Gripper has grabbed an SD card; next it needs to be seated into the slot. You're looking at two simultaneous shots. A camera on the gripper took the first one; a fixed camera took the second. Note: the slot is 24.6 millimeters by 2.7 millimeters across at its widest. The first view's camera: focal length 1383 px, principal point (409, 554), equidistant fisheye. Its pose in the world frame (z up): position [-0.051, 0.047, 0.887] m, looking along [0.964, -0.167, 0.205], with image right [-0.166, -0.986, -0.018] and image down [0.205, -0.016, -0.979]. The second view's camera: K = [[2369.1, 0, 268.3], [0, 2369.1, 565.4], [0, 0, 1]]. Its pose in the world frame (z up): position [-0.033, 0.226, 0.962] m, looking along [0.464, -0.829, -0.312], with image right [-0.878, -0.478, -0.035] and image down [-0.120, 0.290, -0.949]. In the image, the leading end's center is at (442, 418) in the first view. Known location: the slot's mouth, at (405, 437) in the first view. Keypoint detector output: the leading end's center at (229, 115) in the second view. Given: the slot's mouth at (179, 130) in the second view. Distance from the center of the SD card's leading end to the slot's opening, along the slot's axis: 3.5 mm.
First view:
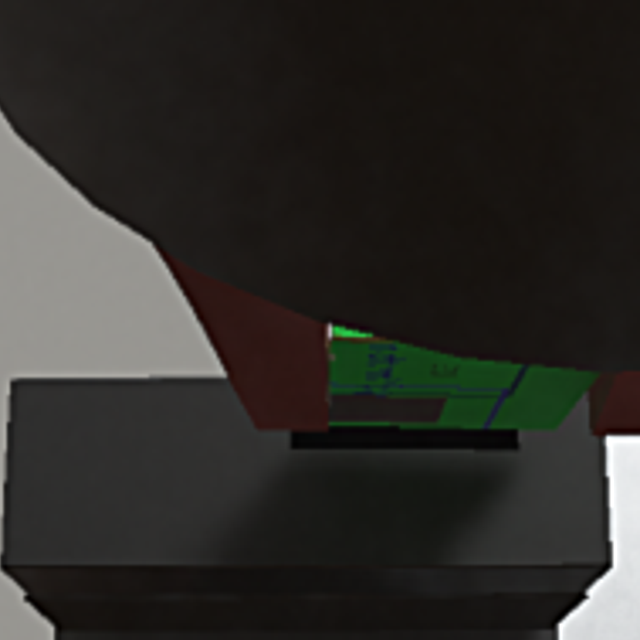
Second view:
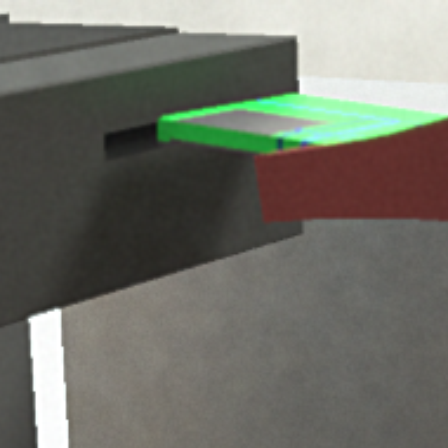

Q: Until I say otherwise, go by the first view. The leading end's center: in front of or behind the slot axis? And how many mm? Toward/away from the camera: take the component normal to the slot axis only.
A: 2 mm behind

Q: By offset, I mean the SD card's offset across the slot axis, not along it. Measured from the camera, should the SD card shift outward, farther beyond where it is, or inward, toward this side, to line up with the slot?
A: Inward

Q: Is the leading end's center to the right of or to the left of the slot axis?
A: right

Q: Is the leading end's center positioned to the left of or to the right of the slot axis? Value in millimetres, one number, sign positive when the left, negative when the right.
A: -3

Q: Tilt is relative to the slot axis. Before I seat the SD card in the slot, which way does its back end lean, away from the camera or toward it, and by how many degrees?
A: Toward the camera, by 4.4 degrees.

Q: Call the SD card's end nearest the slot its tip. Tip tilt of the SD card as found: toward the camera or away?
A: As found, the tip is tilted 4.4° away from the camera.

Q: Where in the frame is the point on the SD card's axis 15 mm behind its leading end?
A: (456, 382)

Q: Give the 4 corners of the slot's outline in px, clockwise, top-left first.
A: (290, 425), (518, 426), (519, 450), (290, 449)

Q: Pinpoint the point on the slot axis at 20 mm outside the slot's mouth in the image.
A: (420, 376)

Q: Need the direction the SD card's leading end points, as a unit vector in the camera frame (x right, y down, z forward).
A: [-0.07, 0.13, 0.99]

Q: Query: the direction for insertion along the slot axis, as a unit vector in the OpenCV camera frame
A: [-0.08, 0.21, 0.98]

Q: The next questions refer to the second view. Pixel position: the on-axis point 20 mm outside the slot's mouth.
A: (351, 140)

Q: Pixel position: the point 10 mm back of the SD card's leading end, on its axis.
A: (313, 128)

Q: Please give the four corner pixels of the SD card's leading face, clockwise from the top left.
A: (156, 117), (296, 93), (295, 113), (156, 139)

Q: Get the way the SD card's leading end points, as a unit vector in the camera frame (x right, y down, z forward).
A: [-0.83, -0.22, 0.52]

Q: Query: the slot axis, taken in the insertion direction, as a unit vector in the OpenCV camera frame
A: [-0.83, -0.15, 0.54]

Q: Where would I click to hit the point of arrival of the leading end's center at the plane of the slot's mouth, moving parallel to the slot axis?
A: (200, 114)

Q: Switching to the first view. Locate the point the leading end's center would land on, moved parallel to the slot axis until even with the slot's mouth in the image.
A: (439, 427)
